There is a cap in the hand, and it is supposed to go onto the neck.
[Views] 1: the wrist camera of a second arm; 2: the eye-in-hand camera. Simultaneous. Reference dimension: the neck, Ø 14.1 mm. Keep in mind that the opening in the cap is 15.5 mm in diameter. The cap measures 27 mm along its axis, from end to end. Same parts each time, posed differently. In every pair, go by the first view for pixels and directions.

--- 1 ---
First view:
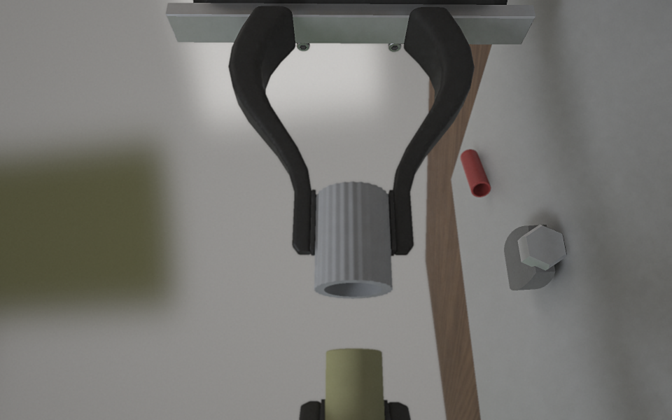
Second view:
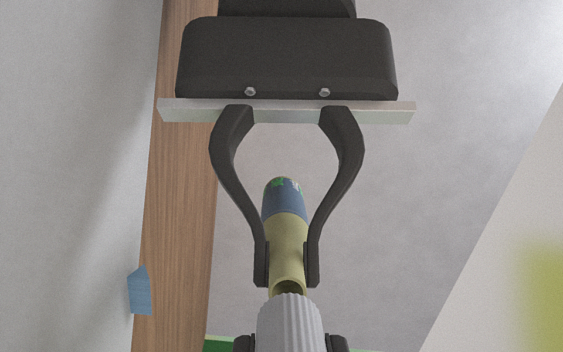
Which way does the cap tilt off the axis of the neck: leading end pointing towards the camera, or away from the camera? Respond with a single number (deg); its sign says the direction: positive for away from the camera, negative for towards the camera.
0

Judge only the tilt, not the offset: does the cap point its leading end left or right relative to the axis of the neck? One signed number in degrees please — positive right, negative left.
0

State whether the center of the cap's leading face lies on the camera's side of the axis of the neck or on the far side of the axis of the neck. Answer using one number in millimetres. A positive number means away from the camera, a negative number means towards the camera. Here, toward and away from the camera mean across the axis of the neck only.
0.0
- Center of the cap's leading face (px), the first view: (353, 290)

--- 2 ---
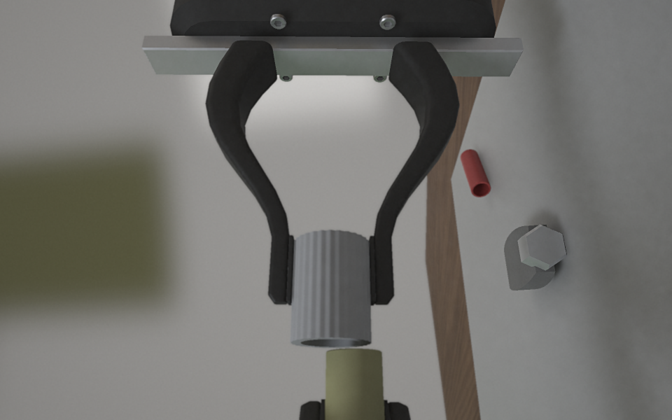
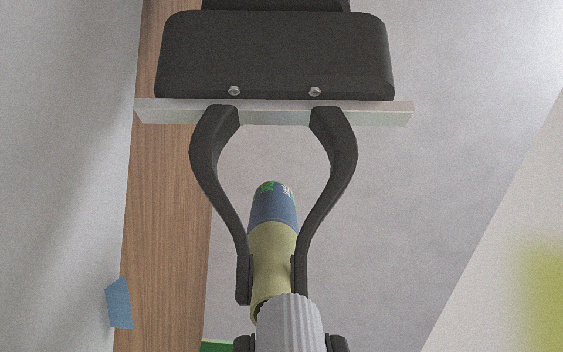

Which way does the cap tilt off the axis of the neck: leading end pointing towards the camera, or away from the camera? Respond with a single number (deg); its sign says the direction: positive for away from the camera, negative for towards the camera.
0

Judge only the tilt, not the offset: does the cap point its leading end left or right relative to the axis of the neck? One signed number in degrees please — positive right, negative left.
0

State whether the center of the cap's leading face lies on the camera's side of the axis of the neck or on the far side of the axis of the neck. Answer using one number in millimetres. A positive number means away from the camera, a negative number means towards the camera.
0.8
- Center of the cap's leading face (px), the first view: (330, 343)

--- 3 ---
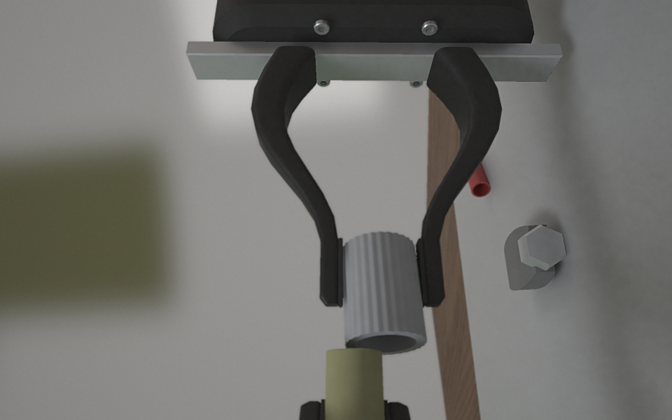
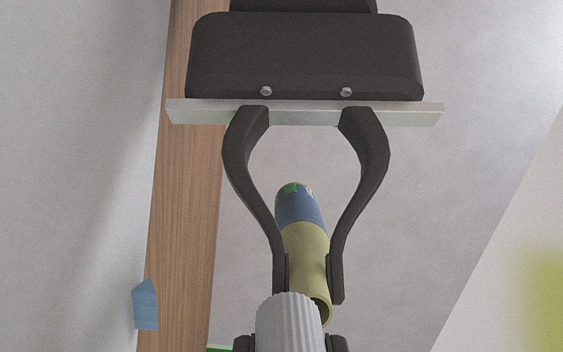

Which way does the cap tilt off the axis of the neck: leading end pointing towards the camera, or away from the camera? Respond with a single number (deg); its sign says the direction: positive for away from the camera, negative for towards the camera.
-9

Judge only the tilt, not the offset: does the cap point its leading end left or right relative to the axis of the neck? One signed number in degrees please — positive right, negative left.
2

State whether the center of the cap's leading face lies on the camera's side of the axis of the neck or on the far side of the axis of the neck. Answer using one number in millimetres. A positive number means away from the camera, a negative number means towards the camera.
0.8
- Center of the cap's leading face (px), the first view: (385, 344)
